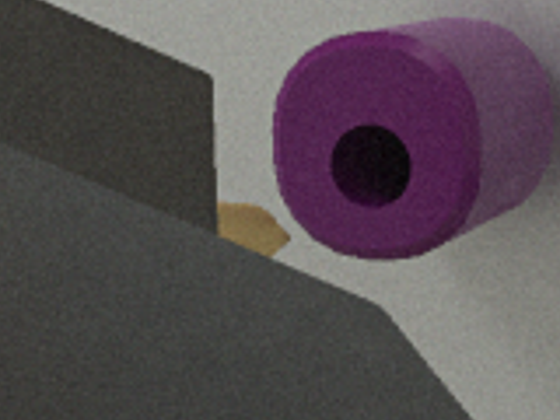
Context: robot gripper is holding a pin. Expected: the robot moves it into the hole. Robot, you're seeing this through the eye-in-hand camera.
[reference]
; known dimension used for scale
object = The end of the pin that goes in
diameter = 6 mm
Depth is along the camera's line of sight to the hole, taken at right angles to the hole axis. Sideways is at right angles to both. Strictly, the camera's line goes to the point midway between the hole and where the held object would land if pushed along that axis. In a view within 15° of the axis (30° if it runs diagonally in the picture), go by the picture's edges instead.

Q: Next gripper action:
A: Swing the pin's rear end 9.4° toward the bottom of the picture and 3.5° to the far side, pivoting on its tip. Move the pin 4 mm toward the top of the picture and 3 mm to the near side. Then push it straight in.
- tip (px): [286, 237]
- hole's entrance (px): [370, 166]
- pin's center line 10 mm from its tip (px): [243, 236]
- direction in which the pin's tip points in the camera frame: [0.50, 0.06, 0.86]
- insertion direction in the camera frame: [0.50, -0.11, 0.86]
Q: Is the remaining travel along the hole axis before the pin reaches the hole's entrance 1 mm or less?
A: no
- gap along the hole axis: 19 mm
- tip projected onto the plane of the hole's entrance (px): [359, 208]
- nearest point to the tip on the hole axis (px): [298, 191]
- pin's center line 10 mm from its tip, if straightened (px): [243, 255]
